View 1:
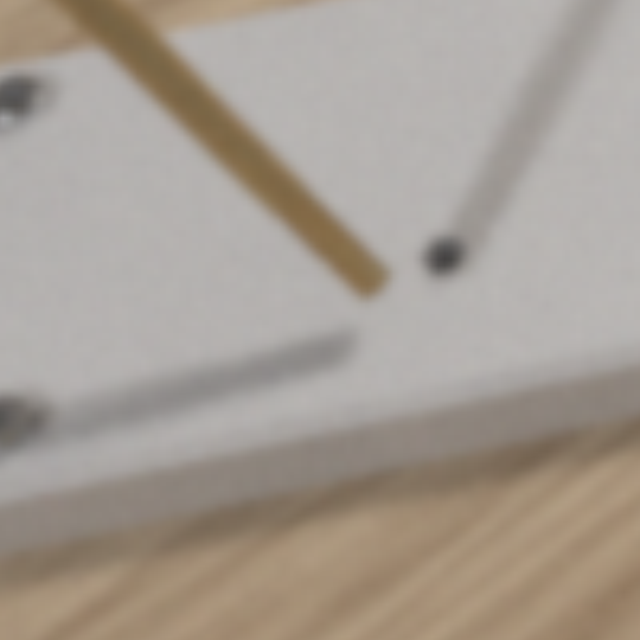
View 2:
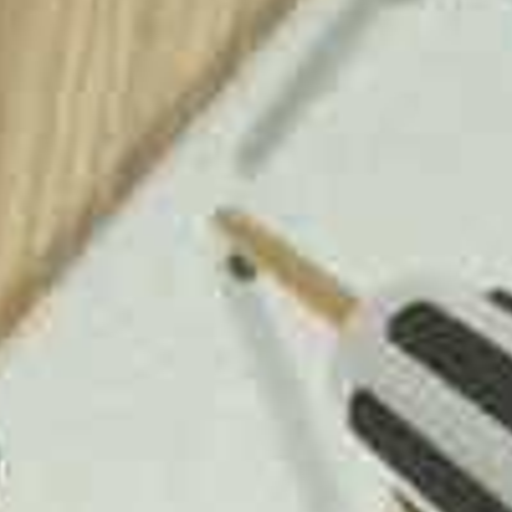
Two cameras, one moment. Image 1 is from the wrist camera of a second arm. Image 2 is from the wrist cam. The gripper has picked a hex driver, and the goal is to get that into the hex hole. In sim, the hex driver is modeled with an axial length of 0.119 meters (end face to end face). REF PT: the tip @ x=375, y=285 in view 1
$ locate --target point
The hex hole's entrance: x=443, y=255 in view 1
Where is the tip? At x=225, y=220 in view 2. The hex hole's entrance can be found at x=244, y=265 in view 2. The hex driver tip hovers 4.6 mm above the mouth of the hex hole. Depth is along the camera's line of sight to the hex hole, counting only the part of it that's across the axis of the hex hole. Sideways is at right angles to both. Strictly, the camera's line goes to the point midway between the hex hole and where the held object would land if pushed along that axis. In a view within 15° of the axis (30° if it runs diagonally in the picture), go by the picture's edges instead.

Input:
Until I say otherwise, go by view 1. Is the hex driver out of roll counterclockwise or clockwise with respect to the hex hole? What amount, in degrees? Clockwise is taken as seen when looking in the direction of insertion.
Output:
Can't tell exactly from this view: somewhere between 1° clockwise and 33° counterclockwise. I'd look again from closer, or from another side.
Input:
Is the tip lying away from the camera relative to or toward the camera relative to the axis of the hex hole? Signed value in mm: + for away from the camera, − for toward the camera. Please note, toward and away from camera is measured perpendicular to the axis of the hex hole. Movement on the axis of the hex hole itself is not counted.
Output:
-2.9
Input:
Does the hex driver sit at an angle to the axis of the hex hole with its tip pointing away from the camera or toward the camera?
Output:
toward
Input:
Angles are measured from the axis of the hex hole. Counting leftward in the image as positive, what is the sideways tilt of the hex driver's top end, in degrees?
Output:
14°
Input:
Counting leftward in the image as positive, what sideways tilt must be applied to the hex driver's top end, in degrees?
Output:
-14°
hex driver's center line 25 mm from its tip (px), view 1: x=146, y=57
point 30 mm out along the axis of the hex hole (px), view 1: x=322, y=19
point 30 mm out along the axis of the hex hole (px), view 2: x=180, y=383
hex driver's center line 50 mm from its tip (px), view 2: x=407, y=357
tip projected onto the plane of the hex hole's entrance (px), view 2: x=234, y=205
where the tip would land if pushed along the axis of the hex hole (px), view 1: x=393, y=316
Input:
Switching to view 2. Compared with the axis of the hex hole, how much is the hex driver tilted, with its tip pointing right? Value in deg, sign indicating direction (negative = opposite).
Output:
-20
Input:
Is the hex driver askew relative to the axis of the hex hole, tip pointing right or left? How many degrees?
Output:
left, 20°
